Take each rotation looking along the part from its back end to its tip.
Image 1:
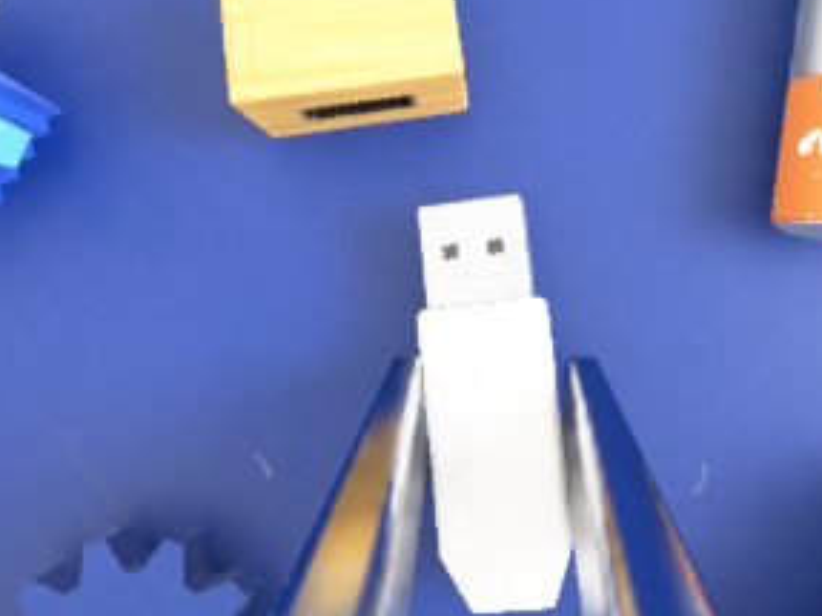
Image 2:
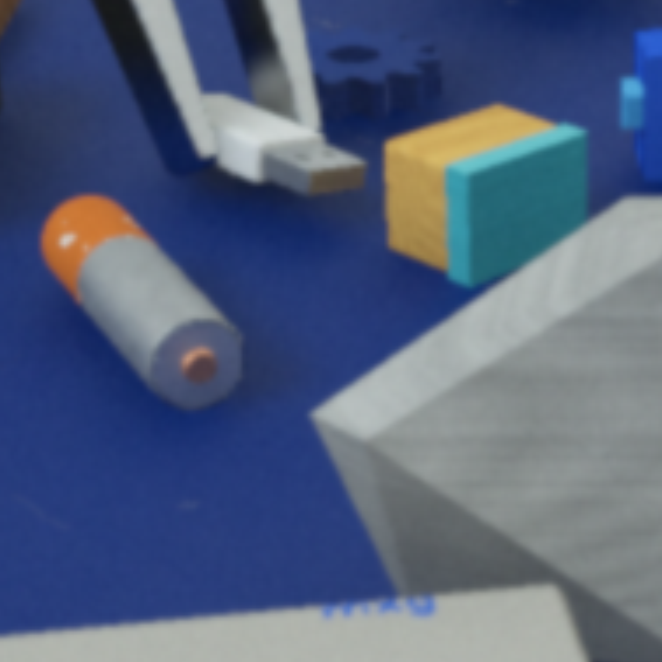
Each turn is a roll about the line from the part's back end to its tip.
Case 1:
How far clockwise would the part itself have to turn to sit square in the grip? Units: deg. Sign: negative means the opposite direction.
+9
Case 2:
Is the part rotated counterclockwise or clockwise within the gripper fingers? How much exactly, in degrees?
Counterclockwise, 9 degrees
